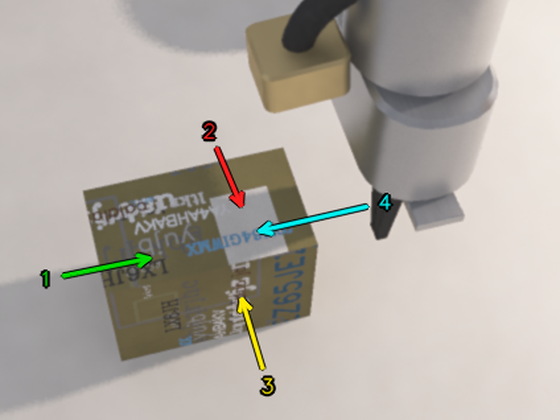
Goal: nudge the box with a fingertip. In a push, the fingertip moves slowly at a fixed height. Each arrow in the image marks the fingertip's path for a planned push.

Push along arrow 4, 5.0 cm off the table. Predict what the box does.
It slides along with almost no turn.
